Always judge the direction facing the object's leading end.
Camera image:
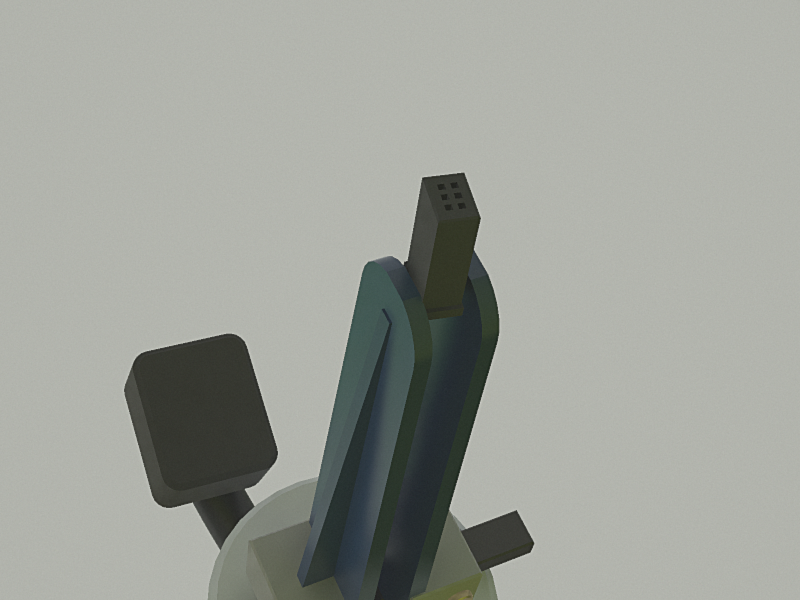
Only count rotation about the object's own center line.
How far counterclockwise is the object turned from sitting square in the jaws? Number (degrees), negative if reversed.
-11
